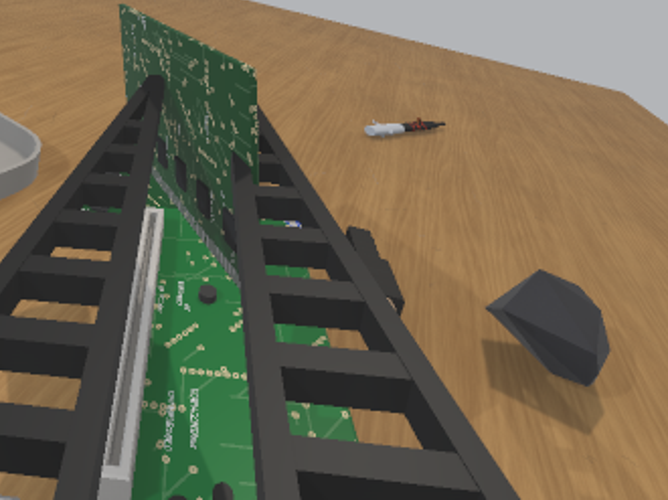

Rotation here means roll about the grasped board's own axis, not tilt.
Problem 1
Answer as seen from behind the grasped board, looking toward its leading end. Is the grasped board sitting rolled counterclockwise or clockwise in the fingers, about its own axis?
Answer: Counterclockwise
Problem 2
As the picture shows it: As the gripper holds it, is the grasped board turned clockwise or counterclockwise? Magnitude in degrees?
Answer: Counterclockwise, 26°
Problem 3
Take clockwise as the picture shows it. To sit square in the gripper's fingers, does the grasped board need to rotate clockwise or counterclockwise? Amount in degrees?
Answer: Clockwise, 26°
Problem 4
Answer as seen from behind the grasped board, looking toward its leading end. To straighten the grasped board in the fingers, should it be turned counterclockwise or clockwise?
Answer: Clockwise
